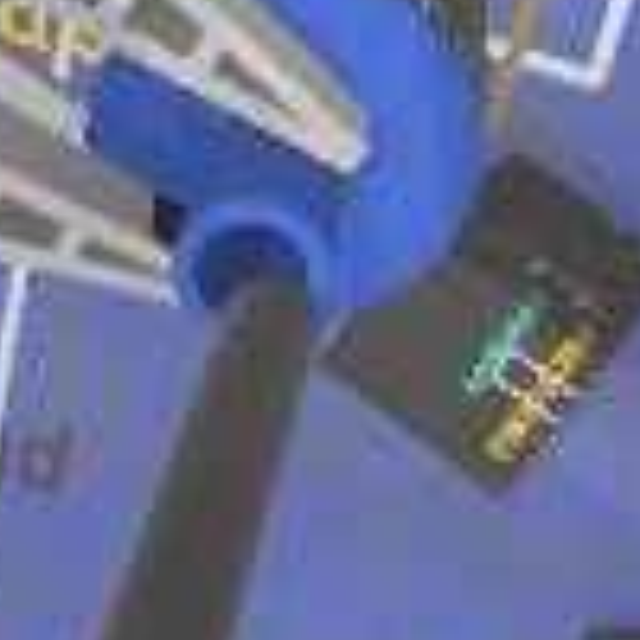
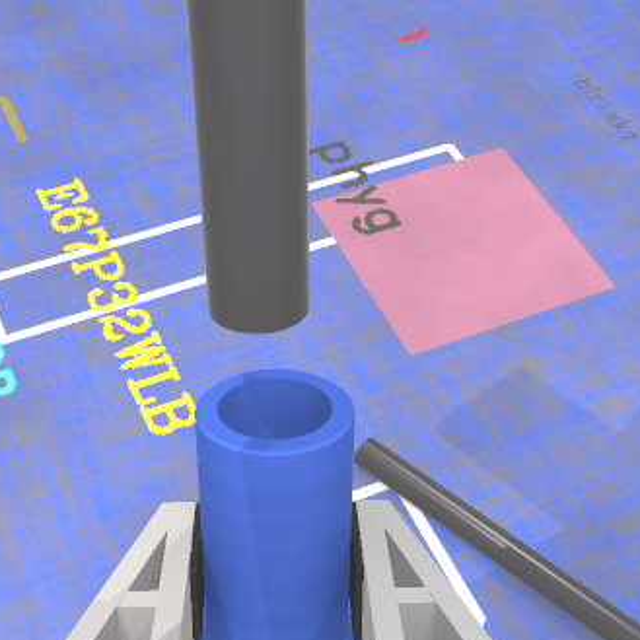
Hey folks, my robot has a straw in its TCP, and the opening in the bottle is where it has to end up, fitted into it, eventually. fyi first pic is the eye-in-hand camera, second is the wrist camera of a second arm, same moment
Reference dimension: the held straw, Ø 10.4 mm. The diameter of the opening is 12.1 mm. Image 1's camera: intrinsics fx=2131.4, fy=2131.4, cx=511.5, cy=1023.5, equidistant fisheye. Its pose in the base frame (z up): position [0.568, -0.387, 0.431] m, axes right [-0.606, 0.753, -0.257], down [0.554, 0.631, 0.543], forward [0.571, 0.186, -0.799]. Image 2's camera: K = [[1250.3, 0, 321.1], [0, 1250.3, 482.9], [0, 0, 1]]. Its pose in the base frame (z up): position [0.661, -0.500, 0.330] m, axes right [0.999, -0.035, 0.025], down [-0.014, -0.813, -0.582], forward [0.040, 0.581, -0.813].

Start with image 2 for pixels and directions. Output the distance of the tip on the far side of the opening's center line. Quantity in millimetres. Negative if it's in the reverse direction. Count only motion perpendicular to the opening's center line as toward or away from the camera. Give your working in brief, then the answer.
Image 2: tip at (259, 306), opening at (274, 407)
Image 1: tip at (274, 323), opening at (250, 274)
Let g be the gap along the axis, d the offset away from image 2's camera, and s the offset to the right in image 2
s ≈ -1.5 mm
In image 2 it looks 10.4 mm out along the axis: 0.85 g + 0.53 d = 10.4
In image 1 it looks 3.5 mm across the axis (right is positive): 0.93 d - 0.36 s = 3.5
Solving: g = 10.3 mm, d = 3.2 mm
Answer: 3.2
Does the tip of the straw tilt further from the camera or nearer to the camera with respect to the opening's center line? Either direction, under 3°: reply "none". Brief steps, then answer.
If it were straight, the straw would be seen about 62° from end-on
It's seen about 58° from end-on
Its tail end leans 62 - 58 = 4° nearer to the camera, so its tip points further from the camera
Answer: Further
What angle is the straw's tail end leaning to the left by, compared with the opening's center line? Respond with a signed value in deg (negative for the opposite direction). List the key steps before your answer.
Tip at (259, 306)
30 mm back along its center line: (246, 9)
If it were straight, that would be at (253, 2)
The difference has a component of 6.6 px to the left
At about 11.42 px/mm, that's 6.6 / 11.42 = 0.6 mm
Its tail end leans asin(0.6 / 30) = 1° that way, so its tip points to the right
Answer: 1
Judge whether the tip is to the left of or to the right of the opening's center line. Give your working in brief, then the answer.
Tip at (259, 306), opening at (274, 407)
Gap along the axis ≈ 10.3 mm
Pushed straight in, it lands at (260, 392)
Its miss has a component of 14.1 px to the left
Scale that way ≈ 9.43 px/mm
Offset = 14.1 / 9.43 = 1.5 mm
Answer: Left
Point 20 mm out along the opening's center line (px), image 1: (229, 363)
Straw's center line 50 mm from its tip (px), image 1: (188, 574)
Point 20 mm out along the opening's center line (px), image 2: (273, 230)
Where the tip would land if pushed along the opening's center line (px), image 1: (283, 279)
